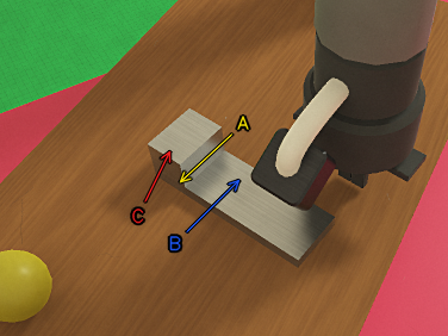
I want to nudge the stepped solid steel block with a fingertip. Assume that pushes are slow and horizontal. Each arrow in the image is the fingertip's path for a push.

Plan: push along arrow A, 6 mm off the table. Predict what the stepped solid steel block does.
It slides, and turns counterclockwise by about 30° (seen from above).
